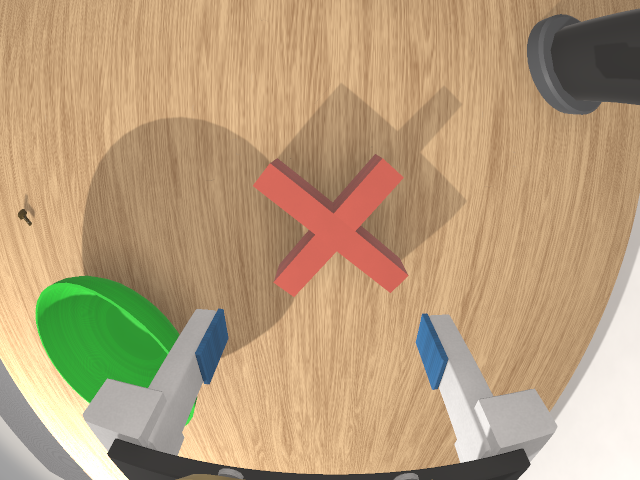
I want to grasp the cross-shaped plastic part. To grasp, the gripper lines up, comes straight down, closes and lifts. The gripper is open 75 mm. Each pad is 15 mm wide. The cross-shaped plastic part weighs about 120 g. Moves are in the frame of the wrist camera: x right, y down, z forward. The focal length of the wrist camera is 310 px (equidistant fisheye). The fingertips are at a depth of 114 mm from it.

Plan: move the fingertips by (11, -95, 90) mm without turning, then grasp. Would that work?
No.

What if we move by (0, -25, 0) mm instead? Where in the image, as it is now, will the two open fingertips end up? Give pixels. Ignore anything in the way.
(224, 260) and (420, 264)

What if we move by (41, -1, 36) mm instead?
(328, 304) and (468, 303)

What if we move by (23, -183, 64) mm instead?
(300, 23) and (407, 29)

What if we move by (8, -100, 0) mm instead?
(251, 78) and (430, 84)

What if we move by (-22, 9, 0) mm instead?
(178, 340) and (362, 351)

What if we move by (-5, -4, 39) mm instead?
(239, 295) and (386, 299)

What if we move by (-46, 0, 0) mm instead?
(129, 315) and (299, 330)

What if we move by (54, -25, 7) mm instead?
(363, 258) and (522, 259)
